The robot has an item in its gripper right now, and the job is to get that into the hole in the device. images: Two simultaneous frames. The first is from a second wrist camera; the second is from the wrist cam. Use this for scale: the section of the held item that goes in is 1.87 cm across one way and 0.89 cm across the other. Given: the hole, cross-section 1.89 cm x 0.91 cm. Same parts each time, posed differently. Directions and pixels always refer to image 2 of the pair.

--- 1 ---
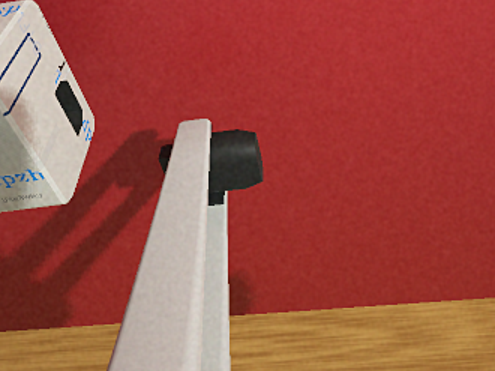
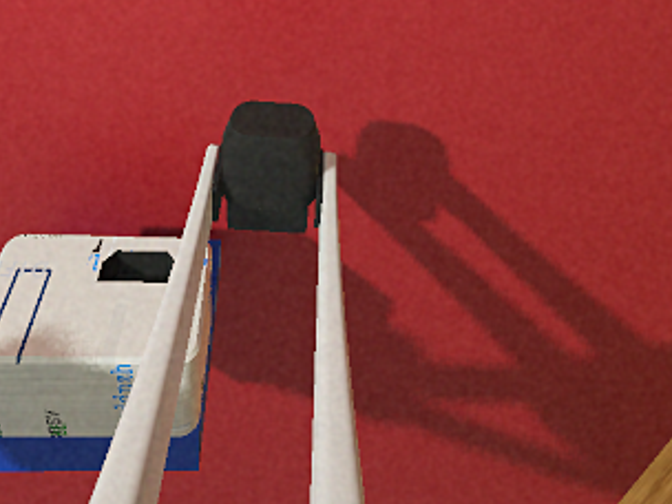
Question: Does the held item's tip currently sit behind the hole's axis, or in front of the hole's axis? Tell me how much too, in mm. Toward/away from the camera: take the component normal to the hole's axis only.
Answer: in front, 6.1 mm
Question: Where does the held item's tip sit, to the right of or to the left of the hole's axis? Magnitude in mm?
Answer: right, 31.7 mm
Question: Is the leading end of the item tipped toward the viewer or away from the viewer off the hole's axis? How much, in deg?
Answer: away, 2°
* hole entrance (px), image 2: (138, 266)
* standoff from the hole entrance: 22.9 mm

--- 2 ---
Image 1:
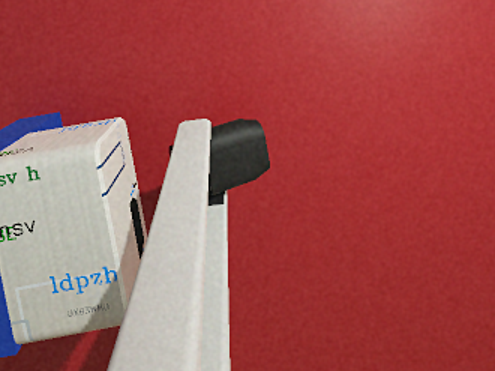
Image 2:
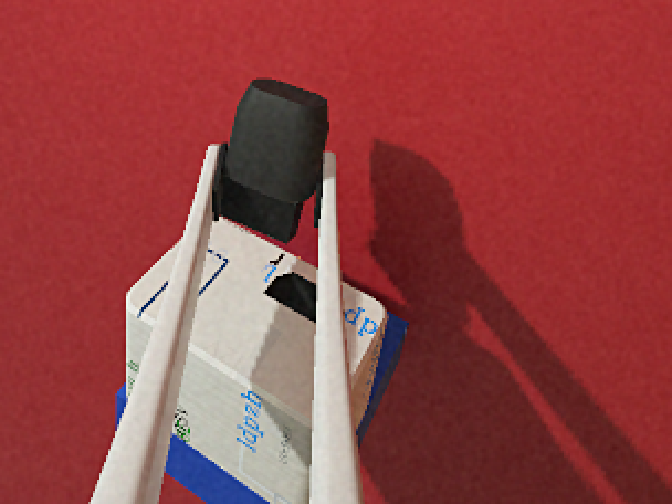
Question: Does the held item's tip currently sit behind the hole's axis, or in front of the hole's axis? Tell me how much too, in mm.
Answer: behind, 6.5 mm
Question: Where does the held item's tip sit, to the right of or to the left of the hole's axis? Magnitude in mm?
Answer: left, 13.6 mm
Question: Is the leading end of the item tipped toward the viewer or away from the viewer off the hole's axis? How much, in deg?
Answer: toward, 17°
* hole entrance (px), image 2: (307, 298)
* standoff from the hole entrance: 15.2 mm

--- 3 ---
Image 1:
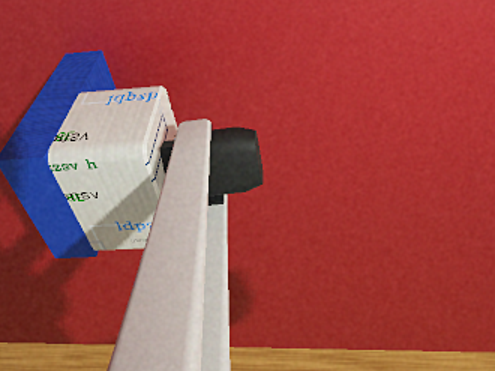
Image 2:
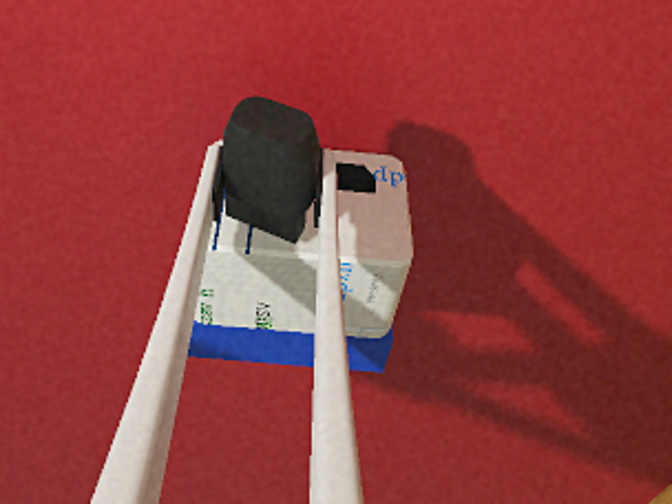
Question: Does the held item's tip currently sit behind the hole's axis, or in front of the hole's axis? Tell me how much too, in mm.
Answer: in front, 17.0 mm
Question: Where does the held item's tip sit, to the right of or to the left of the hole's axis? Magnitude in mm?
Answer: left, 16.3 mm
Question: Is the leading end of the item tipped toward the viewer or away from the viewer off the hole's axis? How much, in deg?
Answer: toward, 1°
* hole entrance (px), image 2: (339, 176)
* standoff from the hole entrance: 1.9 mm

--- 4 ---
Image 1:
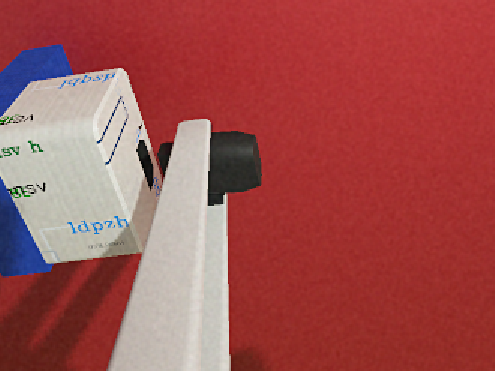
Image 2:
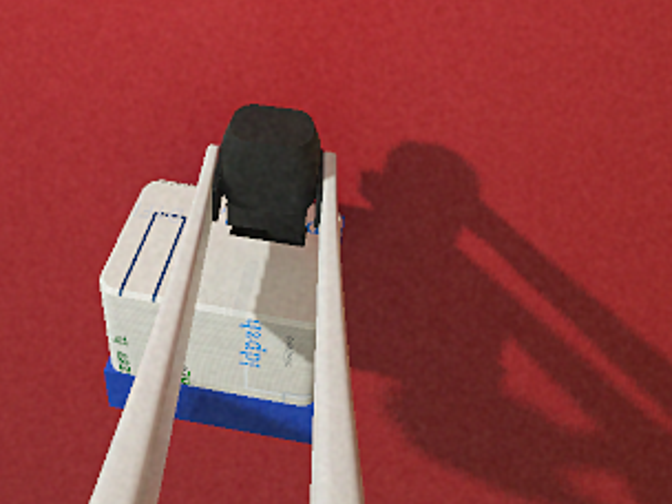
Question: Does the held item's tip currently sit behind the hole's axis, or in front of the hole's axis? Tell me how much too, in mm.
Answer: in front, 3.1 mm
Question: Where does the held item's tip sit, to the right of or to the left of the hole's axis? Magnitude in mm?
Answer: left, 0.6 mm
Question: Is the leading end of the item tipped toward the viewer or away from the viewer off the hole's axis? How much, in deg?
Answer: away, 5°
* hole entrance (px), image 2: (270, 225)
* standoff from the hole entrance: 8.0 mm

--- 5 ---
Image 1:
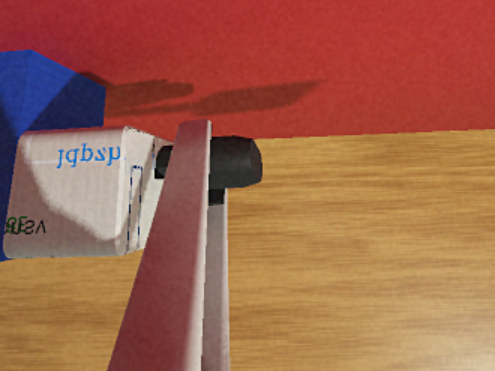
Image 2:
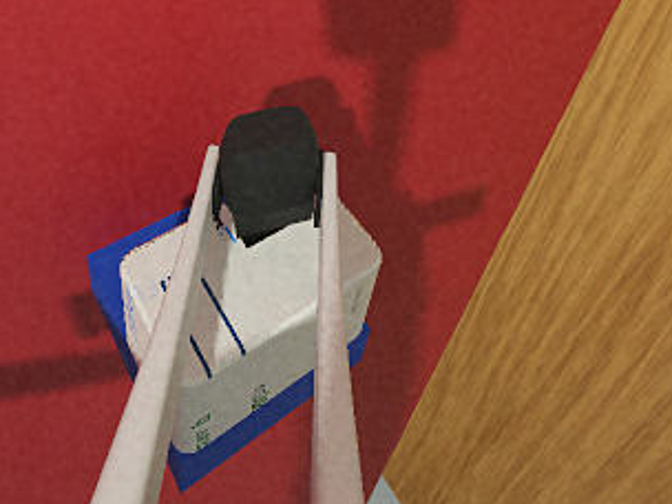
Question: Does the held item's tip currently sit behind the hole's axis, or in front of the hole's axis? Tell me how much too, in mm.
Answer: in front, 0.1 mm
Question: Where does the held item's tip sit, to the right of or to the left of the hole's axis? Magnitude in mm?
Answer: 0.0 mm
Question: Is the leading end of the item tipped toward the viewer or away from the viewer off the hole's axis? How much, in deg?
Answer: away, 4°
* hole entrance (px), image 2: (271, 215)
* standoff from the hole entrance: 1.2 mm
